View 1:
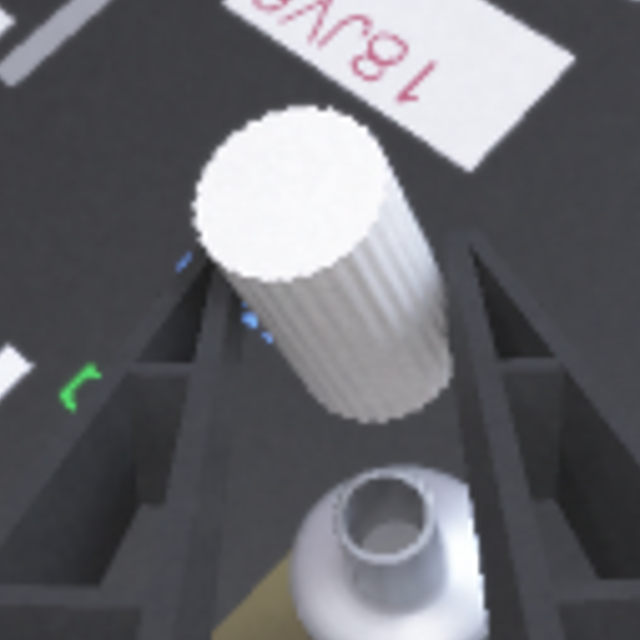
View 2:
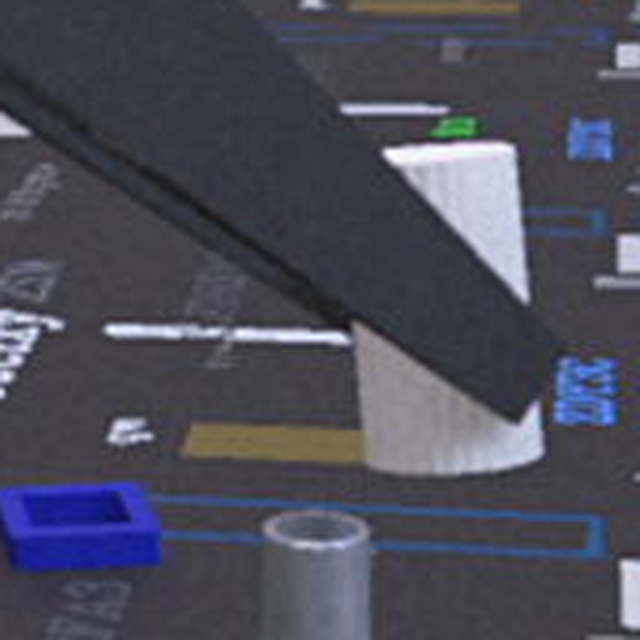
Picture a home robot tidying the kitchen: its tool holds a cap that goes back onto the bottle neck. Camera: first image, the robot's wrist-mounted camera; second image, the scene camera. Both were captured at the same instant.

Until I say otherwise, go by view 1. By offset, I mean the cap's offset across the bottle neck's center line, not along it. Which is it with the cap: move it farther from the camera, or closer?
Move it closer to the camera, 16.2 mm.
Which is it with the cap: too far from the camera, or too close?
Too far from the camera, 16.2 mm.
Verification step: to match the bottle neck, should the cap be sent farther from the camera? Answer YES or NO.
NO
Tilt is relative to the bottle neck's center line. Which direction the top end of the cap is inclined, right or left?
It is inclined to the left.
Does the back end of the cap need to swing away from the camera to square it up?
No
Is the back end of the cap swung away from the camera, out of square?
Yes
